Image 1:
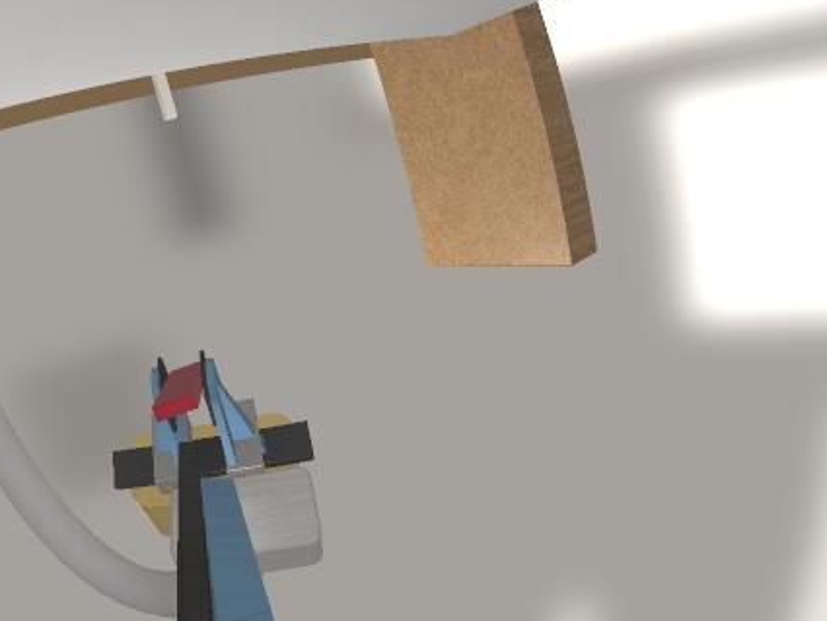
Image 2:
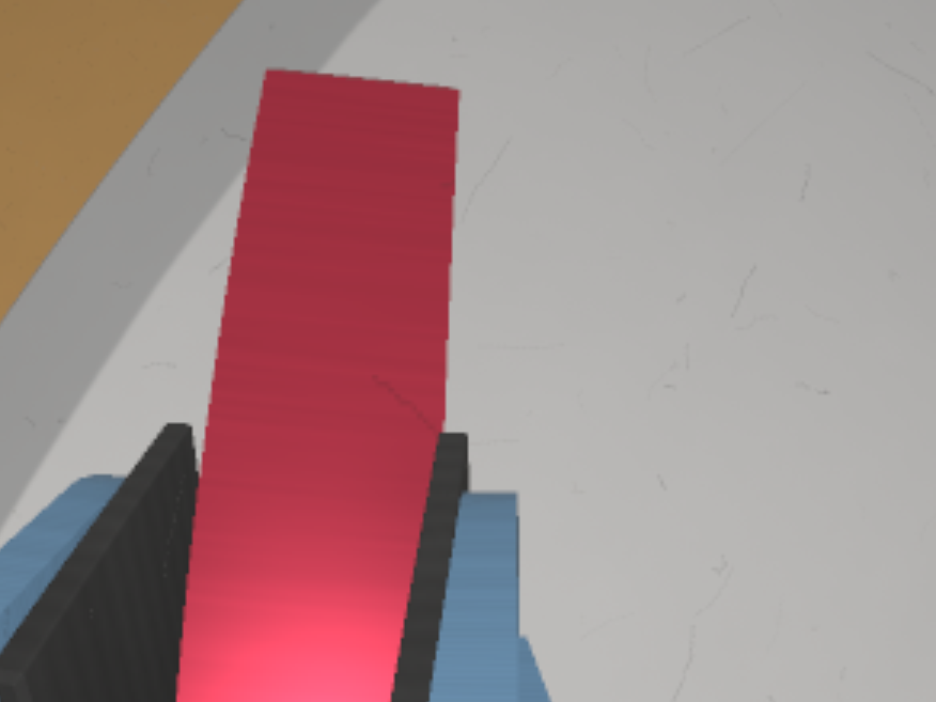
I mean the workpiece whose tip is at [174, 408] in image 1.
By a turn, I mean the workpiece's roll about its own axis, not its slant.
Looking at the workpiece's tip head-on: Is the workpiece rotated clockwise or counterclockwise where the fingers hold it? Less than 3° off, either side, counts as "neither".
Counterclockwise

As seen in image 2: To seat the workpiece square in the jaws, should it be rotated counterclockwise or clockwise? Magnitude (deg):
Counterclockwise, 11°
